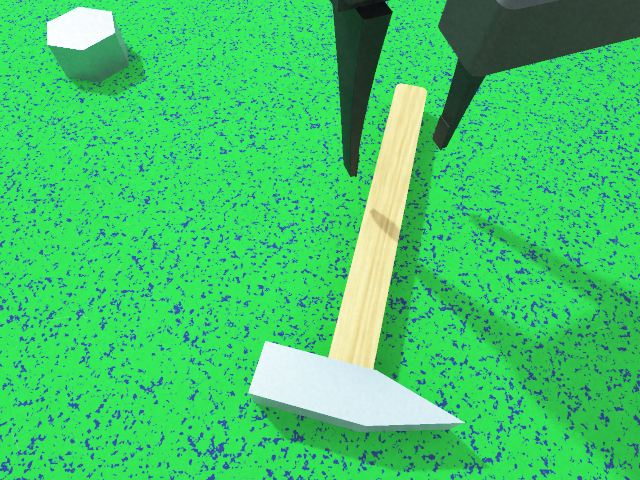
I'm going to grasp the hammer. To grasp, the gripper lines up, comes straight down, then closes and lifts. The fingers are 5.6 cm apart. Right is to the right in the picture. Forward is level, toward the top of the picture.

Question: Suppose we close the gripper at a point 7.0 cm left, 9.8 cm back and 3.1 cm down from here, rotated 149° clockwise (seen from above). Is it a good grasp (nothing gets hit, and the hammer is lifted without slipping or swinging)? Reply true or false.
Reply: false
